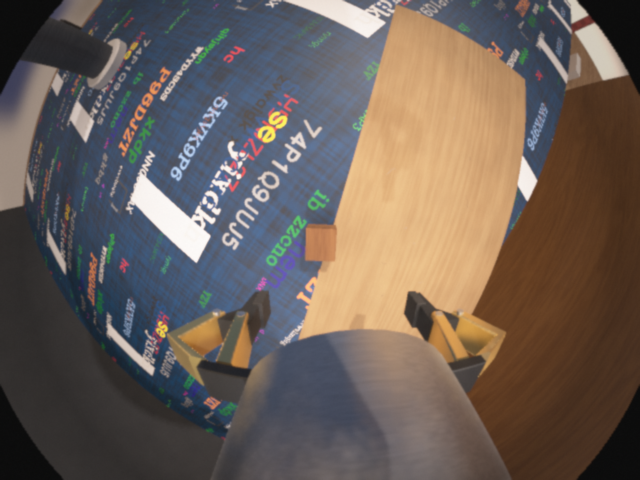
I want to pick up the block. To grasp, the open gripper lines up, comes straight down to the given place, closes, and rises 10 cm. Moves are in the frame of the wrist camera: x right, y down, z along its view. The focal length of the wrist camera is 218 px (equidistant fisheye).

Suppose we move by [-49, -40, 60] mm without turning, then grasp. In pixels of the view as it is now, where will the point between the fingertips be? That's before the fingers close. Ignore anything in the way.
[281, 243]

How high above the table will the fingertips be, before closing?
6 mm

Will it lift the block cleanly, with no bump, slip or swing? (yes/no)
no

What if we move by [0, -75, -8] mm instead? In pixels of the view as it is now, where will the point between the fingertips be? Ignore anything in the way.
[340, 187]

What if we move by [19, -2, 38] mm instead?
[357, 288]

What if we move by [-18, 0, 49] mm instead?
[314, 288]

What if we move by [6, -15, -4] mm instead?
[348, 284]

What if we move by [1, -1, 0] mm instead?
[340, 303]

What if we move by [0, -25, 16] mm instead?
[338, 265]

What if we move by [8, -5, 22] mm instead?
[347, 290]

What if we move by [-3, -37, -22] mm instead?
[337, 251]
